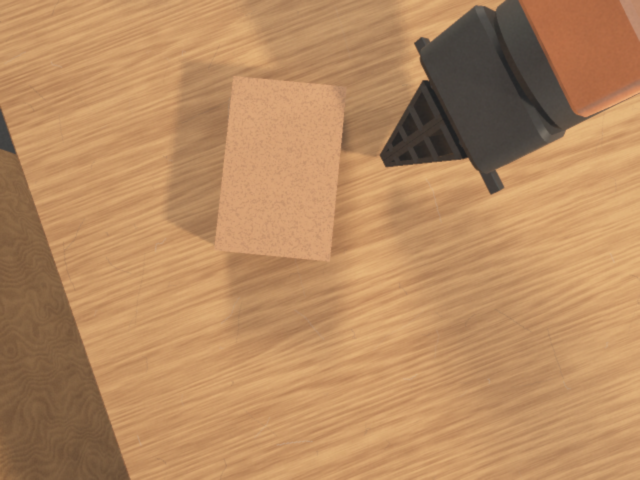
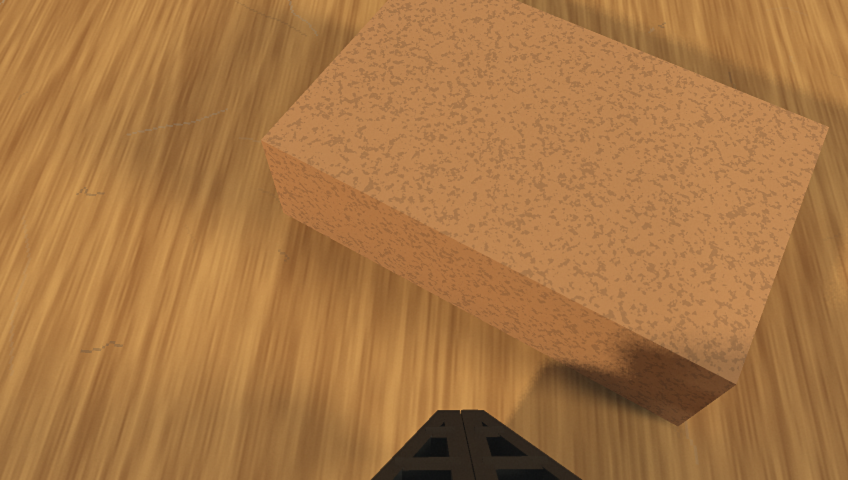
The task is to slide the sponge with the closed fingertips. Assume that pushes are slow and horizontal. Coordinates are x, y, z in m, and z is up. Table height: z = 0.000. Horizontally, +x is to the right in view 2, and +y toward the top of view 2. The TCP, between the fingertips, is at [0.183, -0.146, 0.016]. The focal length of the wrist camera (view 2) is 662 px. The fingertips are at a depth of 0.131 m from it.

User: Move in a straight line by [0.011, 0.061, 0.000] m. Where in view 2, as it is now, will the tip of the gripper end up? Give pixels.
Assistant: [498, 188]

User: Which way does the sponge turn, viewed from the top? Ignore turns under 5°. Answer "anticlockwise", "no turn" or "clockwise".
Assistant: clockwise

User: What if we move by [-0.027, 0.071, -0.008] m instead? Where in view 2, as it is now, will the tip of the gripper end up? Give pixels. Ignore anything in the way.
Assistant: [347, 172]

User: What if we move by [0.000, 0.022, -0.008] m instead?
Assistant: [454, 353]

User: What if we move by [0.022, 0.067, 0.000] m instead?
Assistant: [539, 170]

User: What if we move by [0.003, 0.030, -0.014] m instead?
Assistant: [463, 330]

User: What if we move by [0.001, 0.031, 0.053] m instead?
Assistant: [484, 155]
